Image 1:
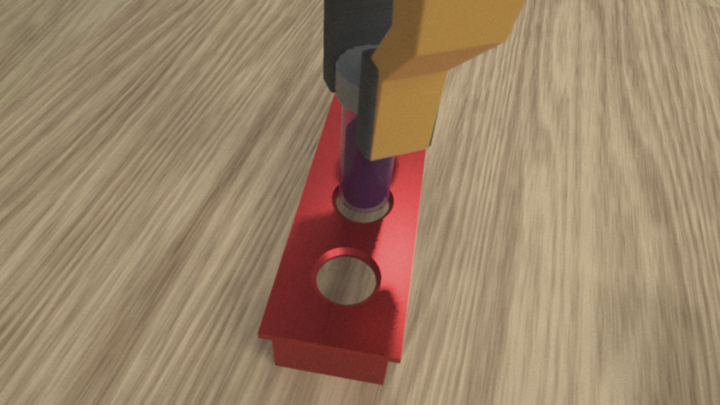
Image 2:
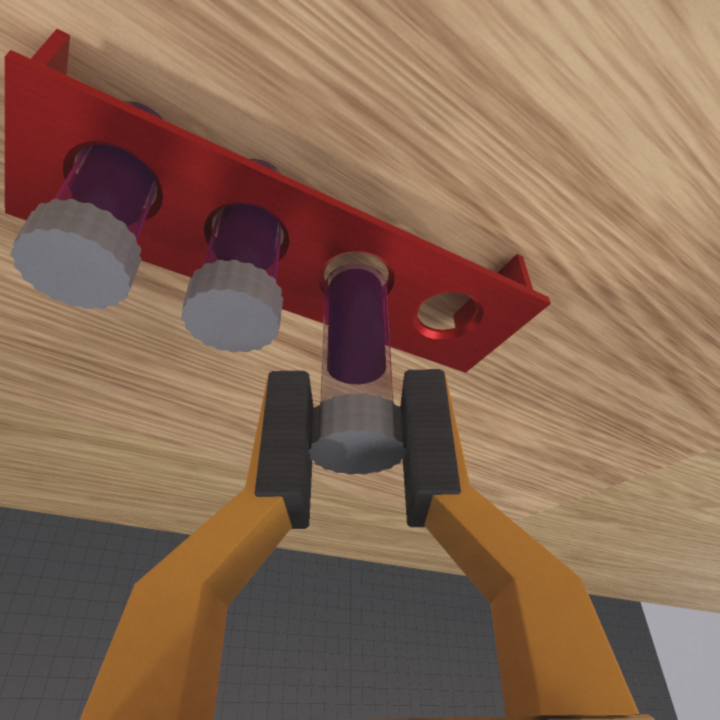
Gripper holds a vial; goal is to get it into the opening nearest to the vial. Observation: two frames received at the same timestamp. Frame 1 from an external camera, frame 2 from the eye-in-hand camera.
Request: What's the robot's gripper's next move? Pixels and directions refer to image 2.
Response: It's lined up and straight, so push it straight in.
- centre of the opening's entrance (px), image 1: [362, 199]
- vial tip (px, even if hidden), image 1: [363, 195]
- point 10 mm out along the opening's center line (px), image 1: [364, 181]
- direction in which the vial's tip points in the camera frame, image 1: [-0.05, 0.67, 0.74]
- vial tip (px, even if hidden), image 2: [355, 284]
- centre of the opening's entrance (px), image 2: [356, 280]
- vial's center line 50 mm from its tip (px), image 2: [357, 425]
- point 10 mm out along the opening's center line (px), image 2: [356, 304]
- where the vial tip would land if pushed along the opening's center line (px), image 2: [355, 280]
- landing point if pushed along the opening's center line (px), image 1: [363, 198]
